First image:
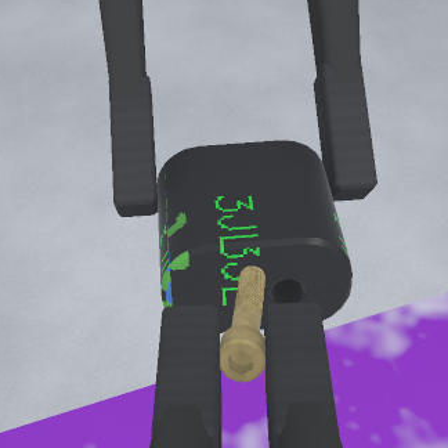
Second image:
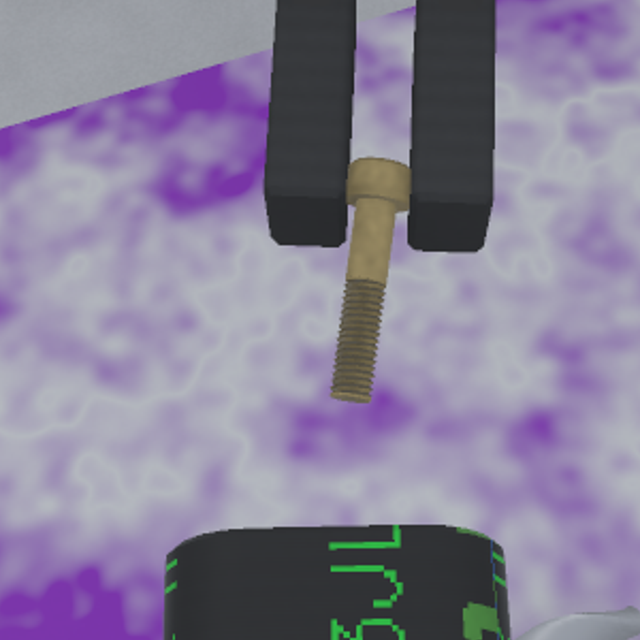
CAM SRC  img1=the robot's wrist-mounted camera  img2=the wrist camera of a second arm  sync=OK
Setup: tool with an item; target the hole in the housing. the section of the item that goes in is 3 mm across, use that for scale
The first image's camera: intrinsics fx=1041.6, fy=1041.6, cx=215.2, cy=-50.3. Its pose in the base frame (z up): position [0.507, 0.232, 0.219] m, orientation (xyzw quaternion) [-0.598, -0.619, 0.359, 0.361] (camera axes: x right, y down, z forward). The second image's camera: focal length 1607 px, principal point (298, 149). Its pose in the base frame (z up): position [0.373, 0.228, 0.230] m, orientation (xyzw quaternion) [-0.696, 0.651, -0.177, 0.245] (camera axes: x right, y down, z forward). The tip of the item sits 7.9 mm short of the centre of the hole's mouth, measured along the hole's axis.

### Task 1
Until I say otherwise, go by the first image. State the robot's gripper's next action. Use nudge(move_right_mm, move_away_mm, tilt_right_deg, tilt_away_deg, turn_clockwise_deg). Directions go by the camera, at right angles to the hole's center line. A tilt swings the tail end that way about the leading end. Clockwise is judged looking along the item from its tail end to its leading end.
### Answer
nudge(3.8, 10.9, 8, 16, 0)
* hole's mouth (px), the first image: (287, 294)
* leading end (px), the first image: (252, 277)
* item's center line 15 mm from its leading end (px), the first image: (242, 352)
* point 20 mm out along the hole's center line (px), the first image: (313, 428)
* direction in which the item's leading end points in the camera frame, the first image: [0.10, -0.19, 0.98]
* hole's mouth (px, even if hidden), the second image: (282, 561)
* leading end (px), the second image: (349, 399)
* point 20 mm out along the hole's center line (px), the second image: (280, 306)
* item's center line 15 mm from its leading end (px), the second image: (378, 188)
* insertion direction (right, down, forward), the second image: [0.01, 0.86, -0.52]
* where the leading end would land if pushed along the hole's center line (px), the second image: (353, 512)
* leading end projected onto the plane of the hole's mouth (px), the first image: (245, 230)
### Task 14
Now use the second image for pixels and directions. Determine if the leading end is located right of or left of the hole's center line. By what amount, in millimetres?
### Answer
right, 4.9 mm
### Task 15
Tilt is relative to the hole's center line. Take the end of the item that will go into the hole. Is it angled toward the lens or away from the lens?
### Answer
Away from the lens
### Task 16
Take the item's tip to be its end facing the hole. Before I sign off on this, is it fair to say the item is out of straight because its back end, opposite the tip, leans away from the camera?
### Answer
No
